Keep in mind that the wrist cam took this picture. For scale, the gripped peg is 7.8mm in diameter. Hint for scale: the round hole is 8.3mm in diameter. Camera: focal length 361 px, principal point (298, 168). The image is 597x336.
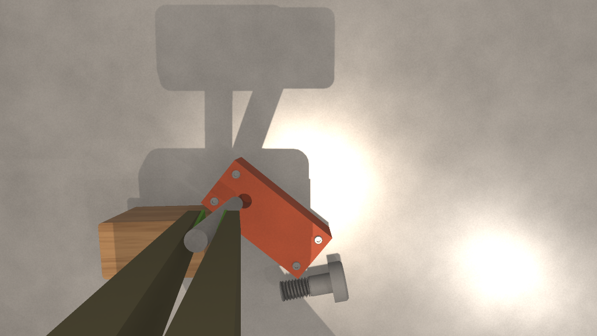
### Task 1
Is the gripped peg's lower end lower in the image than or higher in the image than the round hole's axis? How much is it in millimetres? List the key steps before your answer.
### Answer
Tip at (235, 203), round hole at (244, 201)
Gap along the axis ≈ 7.0 mm
Pushed straight in, it lands at (237, 201)
Its miss has a component of 0.2 px down in the image
Scale that way ≈ 1.81 px/mm
Offset = 0.2 / 1.81 = 0.1 mm
=> 0.1 mm lower
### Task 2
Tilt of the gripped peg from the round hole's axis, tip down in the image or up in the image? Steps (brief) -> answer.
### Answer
Tip at (235, 203)
50 mm back along its center line: (212, 225)
If it were straight, that would be at (212, 230)
The difference has a component of 4.7 px up in the image
At about 2.53 px/mm, that's 4.7 / 2.53 = 1.9 mm
Its rear end leans asin(1.9 / 50) = 2° that way, so its tip points down in the image
=> Down
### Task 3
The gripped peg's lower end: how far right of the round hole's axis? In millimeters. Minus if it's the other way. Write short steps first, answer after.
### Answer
Tip at (235, 203), round hole at (244, 201)
Gap along the axis ≈ 7.0 mm
Pushed straight in, it lands at (237, 201)
Its miss has a component of 6.4 px left
Scale that way ≈ 1.84 px/mm
Offset = 6.4 / 1.84 = 3.5 mm
=> -3.5
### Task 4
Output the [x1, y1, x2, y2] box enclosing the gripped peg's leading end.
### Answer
[228, 196, 242, 211]
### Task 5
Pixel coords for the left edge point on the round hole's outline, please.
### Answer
(236, 201)
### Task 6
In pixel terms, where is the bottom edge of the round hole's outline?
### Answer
(244, 208)
